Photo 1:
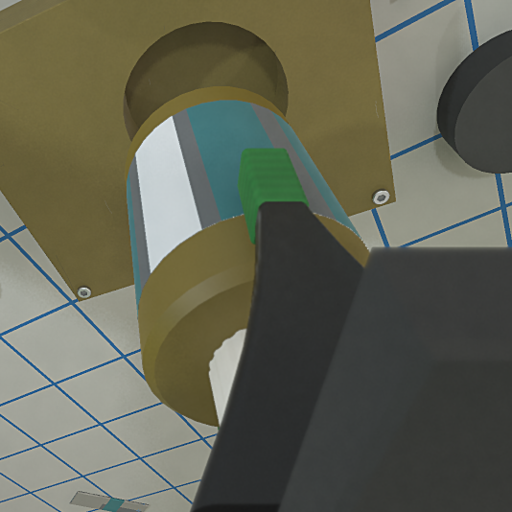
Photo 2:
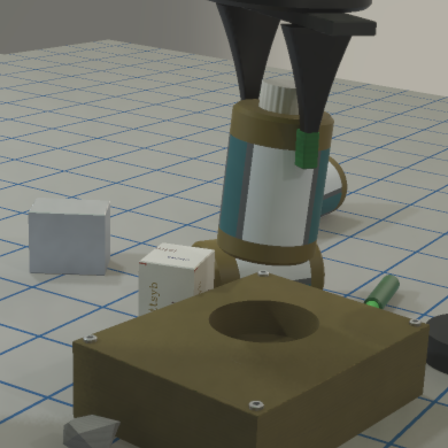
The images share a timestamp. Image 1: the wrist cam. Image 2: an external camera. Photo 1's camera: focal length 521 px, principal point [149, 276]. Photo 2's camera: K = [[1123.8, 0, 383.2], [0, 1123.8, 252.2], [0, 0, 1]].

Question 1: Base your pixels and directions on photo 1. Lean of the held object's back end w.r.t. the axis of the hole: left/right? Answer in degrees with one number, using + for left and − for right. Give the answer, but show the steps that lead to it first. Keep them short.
Leading end at [209, 167]
50 mm back along its center line: [249, 289]
If it were straight, that would be at [230, 287]
The difference has a component of 18.9 px right
At about 4.87 px/mm, that's 18.9 / 4.87 = 3.9 mm
Its back end leans asin(3.9 / 50) = 4° that way, so its leading end points left
Answer: -4
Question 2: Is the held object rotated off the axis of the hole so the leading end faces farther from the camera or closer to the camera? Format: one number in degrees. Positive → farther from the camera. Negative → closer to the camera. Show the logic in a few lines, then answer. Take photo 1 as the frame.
If it were straight, the held object would be seen about 30° from end-on
It's seen about 32° from end-on
Its back end leans 32 - 30 = 2° farther from the camera, so its leading end points closer to the camera
Answer: -2
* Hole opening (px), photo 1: [205, 109]
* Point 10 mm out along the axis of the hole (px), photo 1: [207, 123]
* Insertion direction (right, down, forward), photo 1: [0.00, -0.66, 0.75]
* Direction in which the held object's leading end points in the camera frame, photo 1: [-0.08, -0.66, 0.74]
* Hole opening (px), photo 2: [264, 320]
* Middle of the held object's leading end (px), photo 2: [265, 251]
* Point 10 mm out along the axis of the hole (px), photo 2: [265, 301]
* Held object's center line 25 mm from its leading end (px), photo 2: [272, 201]
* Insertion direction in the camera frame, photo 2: [-0.08, 0.94, 0.32]
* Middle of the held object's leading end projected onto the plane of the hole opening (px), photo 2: [262, 321]
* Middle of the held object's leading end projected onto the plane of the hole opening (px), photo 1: [199, 111]
